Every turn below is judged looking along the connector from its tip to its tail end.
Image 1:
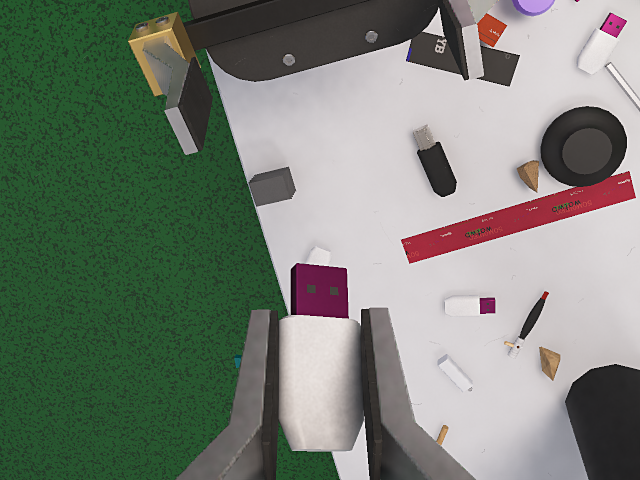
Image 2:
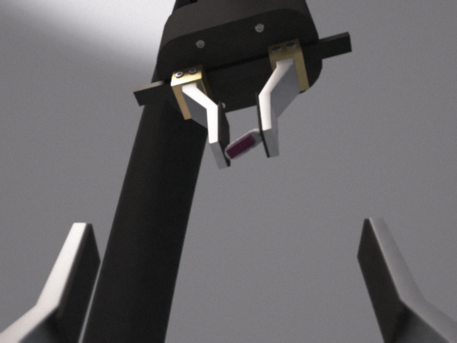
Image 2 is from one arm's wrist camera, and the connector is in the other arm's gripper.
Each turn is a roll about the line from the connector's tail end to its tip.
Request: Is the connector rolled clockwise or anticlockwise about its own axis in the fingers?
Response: Anticlockwise
